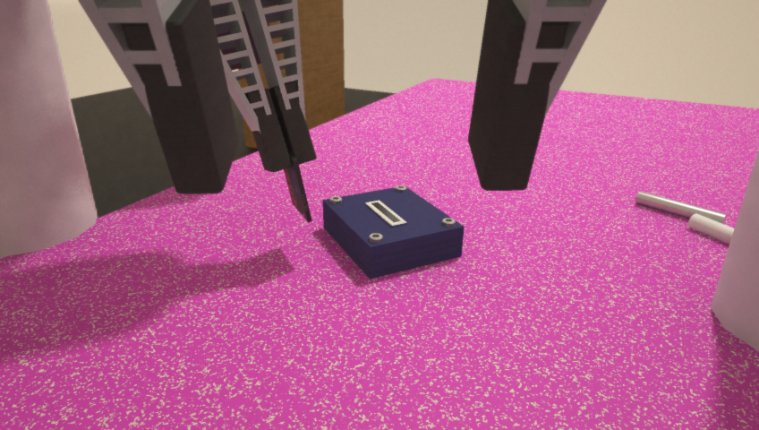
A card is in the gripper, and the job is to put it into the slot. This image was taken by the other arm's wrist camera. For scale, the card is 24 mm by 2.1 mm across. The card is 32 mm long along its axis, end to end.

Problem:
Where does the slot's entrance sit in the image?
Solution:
[385, 211]

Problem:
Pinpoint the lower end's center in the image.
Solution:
[301, 212]

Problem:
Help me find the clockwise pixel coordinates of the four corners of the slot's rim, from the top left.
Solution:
[370, 203], [377, 202], [401, 221], [393, 222]

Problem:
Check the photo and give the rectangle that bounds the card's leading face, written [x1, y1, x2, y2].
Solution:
[292, 202, 312, 222]

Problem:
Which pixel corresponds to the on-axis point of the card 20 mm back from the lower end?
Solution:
[292, 175]

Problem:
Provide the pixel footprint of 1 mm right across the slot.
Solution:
2.0

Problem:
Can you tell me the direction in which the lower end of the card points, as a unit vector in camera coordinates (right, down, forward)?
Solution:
[0.14, 0.86, 0.49]

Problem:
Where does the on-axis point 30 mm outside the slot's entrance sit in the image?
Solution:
[386, 155]

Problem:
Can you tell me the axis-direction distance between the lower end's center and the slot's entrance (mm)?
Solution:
3.3 mm

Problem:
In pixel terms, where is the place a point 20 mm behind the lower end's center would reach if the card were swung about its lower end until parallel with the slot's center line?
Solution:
[299, 173]

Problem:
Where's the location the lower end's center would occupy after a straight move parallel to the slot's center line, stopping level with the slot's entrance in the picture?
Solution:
[302, 218]

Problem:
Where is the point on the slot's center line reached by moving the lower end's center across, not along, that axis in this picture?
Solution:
[385, 205]

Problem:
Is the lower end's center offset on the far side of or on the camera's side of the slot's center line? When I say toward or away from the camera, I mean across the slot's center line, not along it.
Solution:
camera's side

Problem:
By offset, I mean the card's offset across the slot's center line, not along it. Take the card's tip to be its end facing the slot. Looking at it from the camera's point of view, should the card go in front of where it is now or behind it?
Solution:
behind

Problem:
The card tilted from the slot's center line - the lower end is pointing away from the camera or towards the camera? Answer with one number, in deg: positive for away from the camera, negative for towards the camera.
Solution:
4

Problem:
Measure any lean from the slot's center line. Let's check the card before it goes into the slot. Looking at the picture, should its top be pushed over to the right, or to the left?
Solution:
Right

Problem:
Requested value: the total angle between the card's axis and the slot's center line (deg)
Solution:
10 degrees
